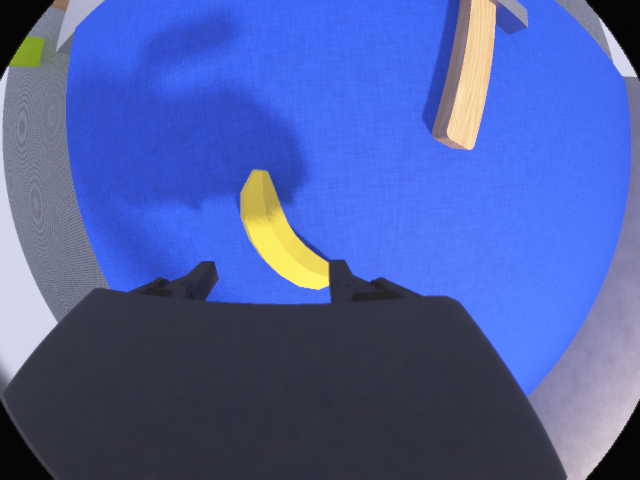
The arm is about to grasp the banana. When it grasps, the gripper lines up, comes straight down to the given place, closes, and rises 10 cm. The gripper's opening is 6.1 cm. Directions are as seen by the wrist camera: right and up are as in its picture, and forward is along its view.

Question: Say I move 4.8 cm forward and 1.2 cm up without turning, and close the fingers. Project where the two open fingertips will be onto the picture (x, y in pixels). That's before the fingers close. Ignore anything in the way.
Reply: (244, 246) and (325, 244)

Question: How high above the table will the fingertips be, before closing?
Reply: 1.0 cm

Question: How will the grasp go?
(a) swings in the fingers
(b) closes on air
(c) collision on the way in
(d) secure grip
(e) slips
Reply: d

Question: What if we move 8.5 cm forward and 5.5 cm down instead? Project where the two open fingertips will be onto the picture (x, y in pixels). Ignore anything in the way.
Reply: (260, 315) and (324, 316)

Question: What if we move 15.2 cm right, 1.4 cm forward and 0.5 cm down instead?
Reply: (462, 272) and (516, 265)

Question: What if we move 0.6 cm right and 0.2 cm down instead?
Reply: (226, 275) and (339, 274)

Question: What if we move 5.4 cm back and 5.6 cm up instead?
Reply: (161, 130) and (334, 106)
